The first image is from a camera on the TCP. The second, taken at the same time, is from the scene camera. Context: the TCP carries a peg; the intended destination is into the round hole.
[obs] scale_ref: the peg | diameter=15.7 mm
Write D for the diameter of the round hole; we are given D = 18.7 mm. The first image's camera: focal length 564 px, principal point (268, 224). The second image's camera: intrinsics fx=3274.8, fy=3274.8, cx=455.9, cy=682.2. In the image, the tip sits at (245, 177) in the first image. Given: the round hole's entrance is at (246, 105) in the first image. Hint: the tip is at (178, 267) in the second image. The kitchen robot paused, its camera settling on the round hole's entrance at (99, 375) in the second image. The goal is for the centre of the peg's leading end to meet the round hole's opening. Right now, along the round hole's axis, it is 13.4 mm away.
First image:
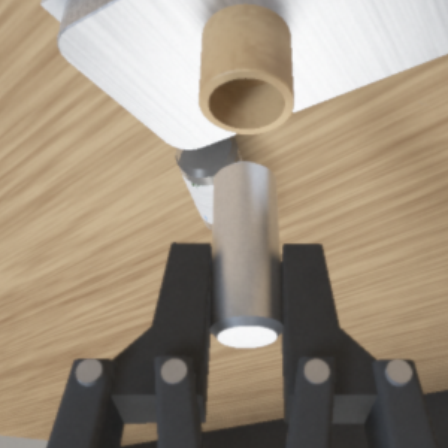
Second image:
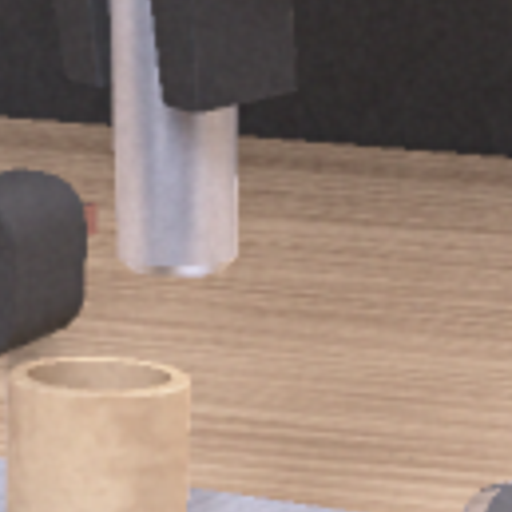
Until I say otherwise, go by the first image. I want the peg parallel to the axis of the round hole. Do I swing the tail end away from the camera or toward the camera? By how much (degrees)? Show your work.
Tip at (245, 177)
30 mm back along its center line: (246, 286)
If it were straight, that would be at (244, 289)
The difference has a component of 2.5 px toward the camera
At about 1.72 px/mm, that's 2.5 / 1.72 = 1.5 mm
Its tail end leans asin(1.5 / 30) = 3° that way, so its tip points away from the camera
So: Away, 3°
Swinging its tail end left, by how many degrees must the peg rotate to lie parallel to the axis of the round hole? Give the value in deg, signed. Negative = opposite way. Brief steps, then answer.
Tip at (245, 177)
30 mm back along its center line: (246, 286)
If it were straight, that would be at (244, 289)
The difference has a component of 1.8 px right
At about 4.5 px/mm, that's 1.8 / 4.5 = 0.4 mm
Its tail end leans asin(0.4 / 30) = 1° that way, so its tip points left
So: 1
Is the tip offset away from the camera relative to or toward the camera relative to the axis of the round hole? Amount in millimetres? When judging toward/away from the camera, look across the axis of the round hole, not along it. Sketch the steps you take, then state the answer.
The first image: tip at (245, 177), round hole at (246, 105)
The second image: tip at (178, 267), round hole at (99, 375)
Let g be the gap along the axis, d the offset away from the first image's camera, and s the offset to the right in the first image
s ≈ -0.4 mm
In the first image it looks 17.5 mm out along the axis: 0.76 g + 0.65 d = 17.5
In the second image it looks 9.9 mm across the axis (right is positive): 0.87 d - 0.5 s = 9.9
Solving: g = 13.5 mm, d = 11.1 mm
So: Away, 11.1 mm
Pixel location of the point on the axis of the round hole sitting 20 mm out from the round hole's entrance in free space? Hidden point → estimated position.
(246, 173)
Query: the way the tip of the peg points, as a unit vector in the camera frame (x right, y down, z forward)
[-0.03, -0.85, 0.52]
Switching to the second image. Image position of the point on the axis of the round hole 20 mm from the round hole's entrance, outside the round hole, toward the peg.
(102, 221)
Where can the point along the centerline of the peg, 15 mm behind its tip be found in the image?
(175, 152)
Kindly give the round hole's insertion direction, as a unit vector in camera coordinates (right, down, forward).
[-0.05, 0.95, 0.29]
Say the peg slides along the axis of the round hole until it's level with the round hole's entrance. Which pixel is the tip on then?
(175, 369)
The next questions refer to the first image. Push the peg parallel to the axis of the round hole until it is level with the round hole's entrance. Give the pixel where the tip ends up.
(245, 133)
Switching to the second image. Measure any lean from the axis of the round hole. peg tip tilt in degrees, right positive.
3
